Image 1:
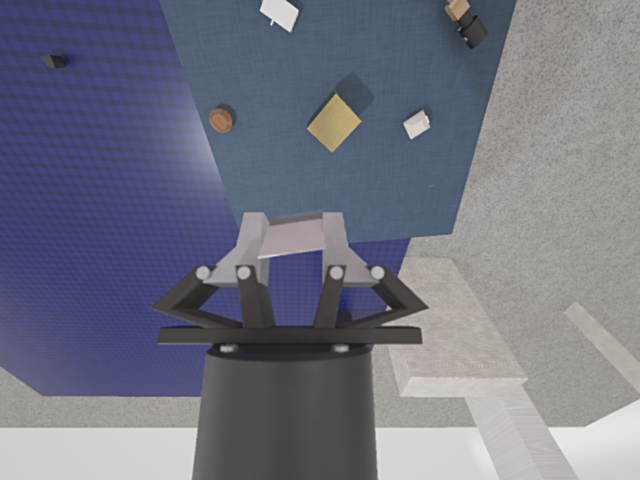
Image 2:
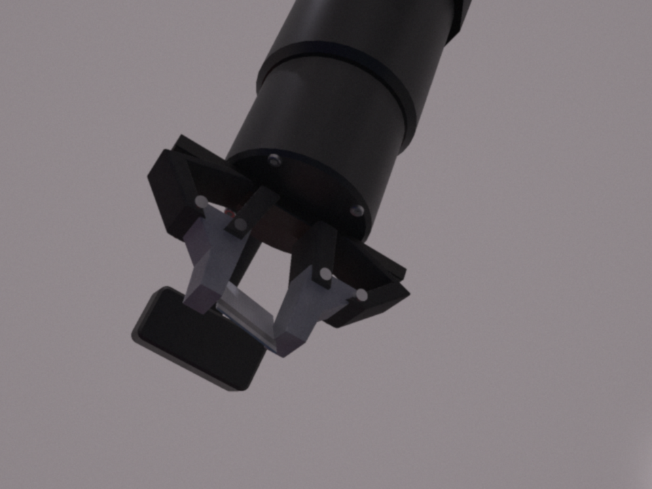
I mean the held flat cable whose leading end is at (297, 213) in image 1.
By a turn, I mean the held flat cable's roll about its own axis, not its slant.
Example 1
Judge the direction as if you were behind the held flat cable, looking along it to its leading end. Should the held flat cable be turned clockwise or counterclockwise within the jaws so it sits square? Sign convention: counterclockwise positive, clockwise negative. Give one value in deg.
-8.7
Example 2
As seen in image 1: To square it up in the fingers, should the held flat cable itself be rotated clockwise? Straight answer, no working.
yes
